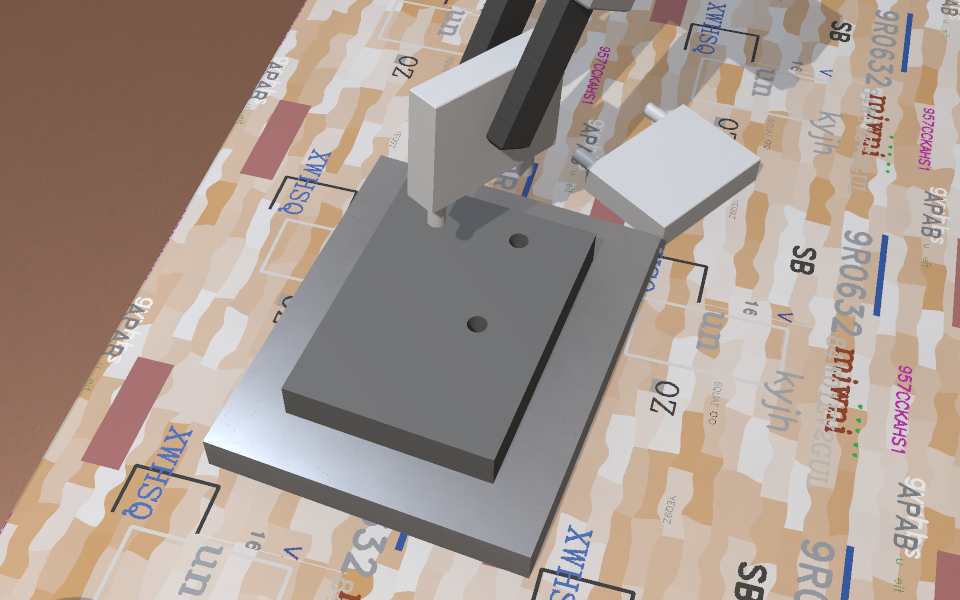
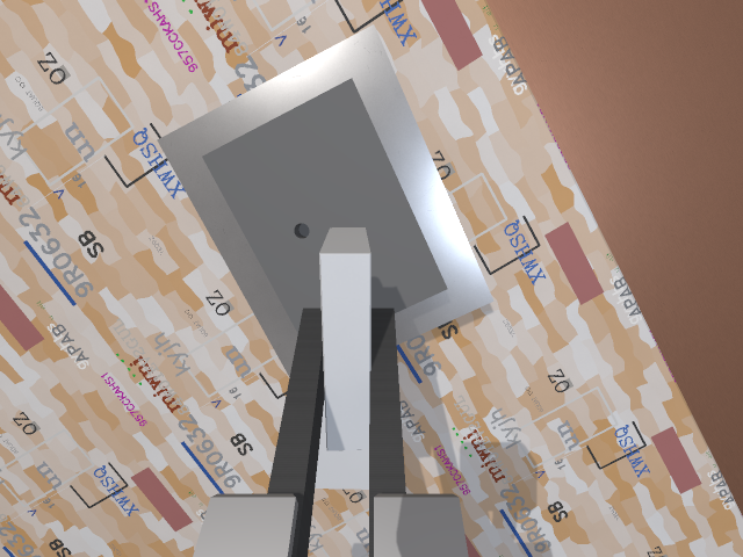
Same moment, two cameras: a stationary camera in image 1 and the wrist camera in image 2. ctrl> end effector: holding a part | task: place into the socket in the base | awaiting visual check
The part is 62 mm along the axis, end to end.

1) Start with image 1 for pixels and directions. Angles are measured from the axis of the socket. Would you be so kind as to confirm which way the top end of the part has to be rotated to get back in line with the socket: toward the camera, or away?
Toward

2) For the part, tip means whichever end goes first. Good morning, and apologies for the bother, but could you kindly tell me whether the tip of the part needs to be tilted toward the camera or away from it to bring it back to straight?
Away

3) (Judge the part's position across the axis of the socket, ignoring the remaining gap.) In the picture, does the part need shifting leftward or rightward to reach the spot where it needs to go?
It needs shifting rightward.

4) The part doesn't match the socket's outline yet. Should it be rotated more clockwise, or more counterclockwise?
It should be rotated more counterclockwise.

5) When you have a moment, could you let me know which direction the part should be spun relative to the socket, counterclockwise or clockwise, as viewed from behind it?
Counterclockwise

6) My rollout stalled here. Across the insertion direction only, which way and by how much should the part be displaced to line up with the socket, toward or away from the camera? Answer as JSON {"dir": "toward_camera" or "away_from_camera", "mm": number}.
{"dir": "toward_camera", "mm": 15.5}

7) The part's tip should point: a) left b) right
b

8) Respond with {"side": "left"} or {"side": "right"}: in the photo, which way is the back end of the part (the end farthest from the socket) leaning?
{"side": "right"}

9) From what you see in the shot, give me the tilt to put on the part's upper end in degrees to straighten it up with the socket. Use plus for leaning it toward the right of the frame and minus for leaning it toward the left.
-2°
